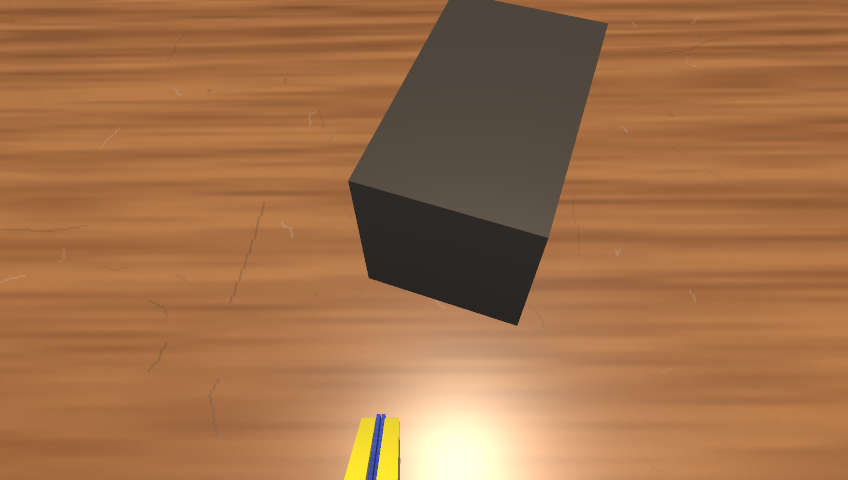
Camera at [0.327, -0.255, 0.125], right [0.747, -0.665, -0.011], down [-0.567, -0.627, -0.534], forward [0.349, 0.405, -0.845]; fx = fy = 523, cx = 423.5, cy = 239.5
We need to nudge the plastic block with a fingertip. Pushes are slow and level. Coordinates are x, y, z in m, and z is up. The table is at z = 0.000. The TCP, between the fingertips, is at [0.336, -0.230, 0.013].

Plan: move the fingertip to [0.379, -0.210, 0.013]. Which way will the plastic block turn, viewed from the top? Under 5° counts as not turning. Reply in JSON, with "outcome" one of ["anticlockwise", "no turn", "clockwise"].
{"outcome": "no turn"}
